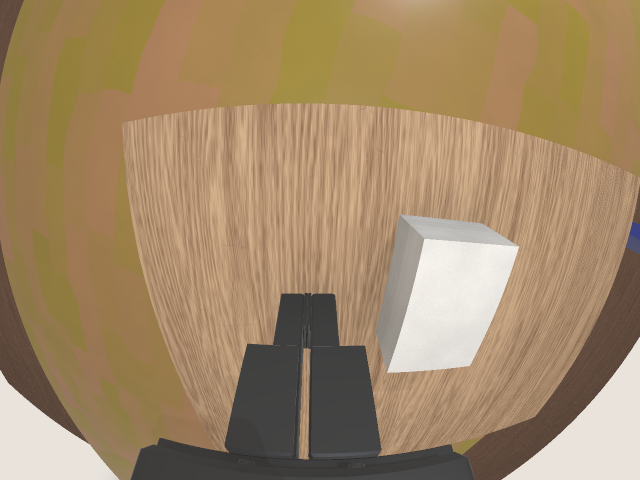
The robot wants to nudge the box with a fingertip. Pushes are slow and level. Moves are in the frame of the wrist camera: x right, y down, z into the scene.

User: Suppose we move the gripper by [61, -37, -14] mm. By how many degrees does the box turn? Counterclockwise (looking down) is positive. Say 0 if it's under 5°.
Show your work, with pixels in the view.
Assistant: The push goes from [308, 304] to [420, 240].
In the view, it goes mostly right.
The center of mass is at [440, 296]. Projected to the push's height, it's at [434, 287].
The push's line passes above the center of mass.
Pushing right, above the center of mass, turns it clockwise.
Answer: -32

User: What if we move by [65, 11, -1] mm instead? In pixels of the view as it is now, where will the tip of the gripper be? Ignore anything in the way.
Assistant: [415, 319]

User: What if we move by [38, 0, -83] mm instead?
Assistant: [424, 365]
